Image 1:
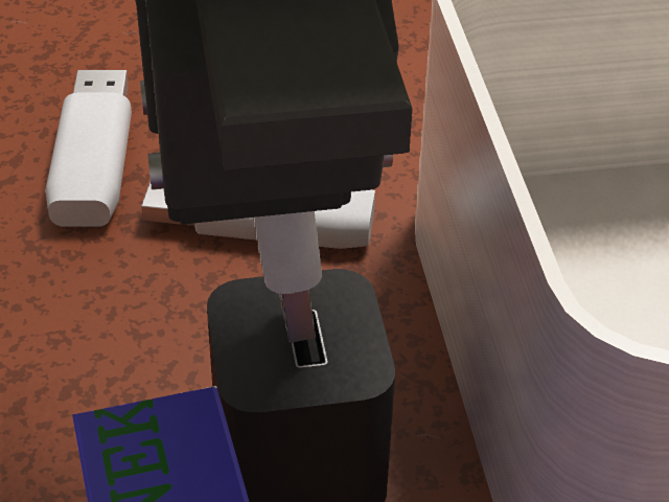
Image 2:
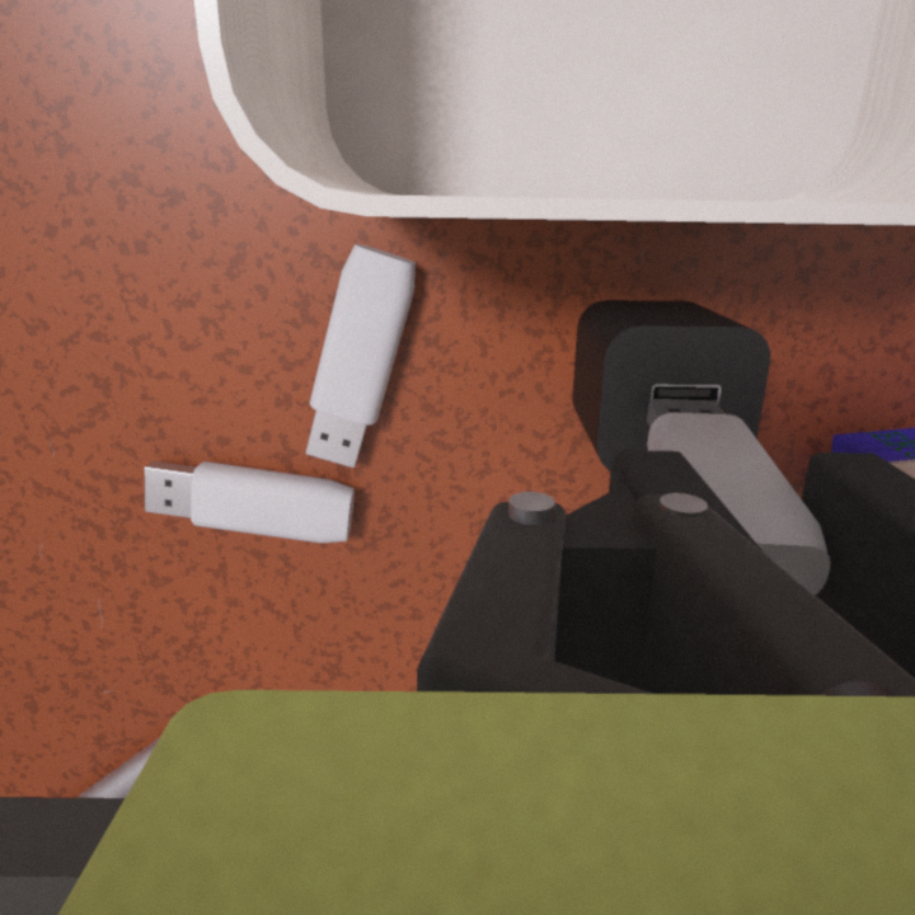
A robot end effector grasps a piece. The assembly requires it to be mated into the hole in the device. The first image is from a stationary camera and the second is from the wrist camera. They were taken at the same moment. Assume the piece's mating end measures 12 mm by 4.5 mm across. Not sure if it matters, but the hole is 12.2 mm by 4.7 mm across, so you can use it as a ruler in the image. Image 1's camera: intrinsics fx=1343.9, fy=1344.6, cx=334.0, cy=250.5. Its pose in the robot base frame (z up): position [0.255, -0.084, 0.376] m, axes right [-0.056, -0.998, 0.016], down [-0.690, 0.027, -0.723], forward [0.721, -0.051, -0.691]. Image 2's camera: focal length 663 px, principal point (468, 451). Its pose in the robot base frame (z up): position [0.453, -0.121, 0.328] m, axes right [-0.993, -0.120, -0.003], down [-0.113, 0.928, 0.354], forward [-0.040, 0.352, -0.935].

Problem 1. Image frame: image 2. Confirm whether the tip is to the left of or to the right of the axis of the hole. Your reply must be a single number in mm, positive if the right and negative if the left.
-1.6
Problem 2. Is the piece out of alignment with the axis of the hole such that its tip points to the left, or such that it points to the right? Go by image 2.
Right
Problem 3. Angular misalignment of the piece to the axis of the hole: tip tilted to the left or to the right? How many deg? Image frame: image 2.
Right, 5°
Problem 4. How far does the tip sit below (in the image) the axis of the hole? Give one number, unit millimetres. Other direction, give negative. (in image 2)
+1.3
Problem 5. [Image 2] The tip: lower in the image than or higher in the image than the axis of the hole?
Lower
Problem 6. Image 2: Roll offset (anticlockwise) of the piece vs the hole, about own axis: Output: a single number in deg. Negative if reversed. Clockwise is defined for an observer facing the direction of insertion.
0
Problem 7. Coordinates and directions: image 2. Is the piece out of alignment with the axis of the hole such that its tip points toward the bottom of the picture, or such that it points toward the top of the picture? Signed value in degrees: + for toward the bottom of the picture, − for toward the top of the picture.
-5
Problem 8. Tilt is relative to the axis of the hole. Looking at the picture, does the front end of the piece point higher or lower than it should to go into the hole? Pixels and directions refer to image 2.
higher
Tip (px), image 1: (297, 317)
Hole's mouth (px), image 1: (306, 338)
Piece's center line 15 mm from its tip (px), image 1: (288, 249)
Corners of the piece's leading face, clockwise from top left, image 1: (279, 296), (305, 291), (316, 339), (289, 343)
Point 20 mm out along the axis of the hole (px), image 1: (306, 252)
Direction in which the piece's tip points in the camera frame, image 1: [0.08, 0.76, 0.64]
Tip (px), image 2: (681, 410)
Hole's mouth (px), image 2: (685, 398)
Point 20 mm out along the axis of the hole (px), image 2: (723, 433)
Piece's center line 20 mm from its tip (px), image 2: (707, 459)
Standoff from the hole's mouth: 3.6 mm
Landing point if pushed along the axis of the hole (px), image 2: (675, 405)
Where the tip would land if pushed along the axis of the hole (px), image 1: (297, 331)
